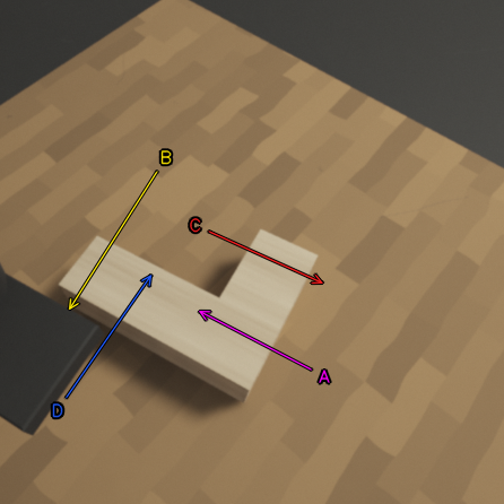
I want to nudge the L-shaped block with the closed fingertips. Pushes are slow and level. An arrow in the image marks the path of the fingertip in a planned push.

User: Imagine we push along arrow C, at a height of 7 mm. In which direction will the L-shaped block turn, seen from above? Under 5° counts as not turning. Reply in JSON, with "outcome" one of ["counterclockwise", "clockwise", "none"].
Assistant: {"outcome": "clockwise"}
